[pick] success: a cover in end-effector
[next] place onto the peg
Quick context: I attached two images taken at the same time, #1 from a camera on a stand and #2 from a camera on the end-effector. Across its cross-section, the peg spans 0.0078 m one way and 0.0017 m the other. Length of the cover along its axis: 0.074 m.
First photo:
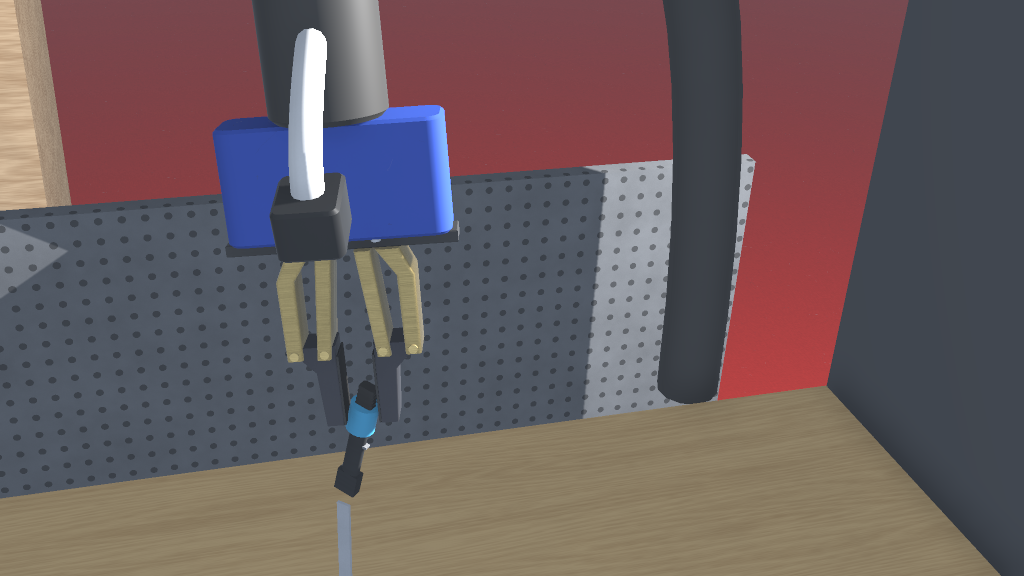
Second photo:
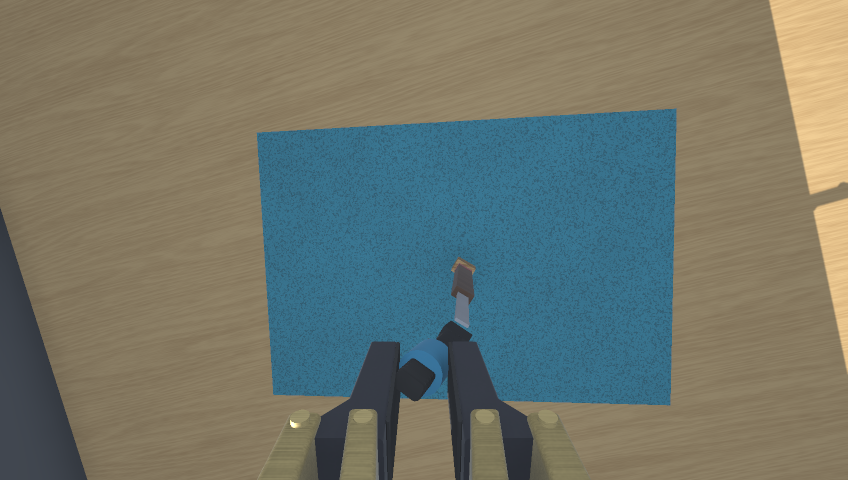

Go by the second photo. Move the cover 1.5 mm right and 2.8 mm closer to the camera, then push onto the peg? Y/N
No. Tilt the cover's back end 10.9° right and 5.7° farther from the camera, pivoting on its leading end. Then make that move, and guide it straight on.
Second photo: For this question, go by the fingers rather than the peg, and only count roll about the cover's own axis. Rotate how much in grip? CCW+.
+30.7°
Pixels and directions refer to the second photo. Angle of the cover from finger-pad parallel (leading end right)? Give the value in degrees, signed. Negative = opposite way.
17.0
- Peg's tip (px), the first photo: (343, 503)
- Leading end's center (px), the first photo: (346, 489)
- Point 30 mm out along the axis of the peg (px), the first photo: (342, 459)
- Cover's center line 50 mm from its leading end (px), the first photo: (361, 421)
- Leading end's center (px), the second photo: (458, 332)
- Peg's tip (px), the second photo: (461, 322)
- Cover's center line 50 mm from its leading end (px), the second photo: (430, 362)
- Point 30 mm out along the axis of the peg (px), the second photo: (461, 343)
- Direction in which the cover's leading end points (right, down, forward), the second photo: [0.29, 0.03, 0.96]
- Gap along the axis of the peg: 7.5 mm
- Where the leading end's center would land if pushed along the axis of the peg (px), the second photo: (458, 328)
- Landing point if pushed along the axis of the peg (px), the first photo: (346, 500)
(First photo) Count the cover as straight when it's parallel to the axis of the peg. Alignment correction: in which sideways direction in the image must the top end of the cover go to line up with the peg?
Left
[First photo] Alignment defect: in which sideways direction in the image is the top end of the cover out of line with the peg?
Right
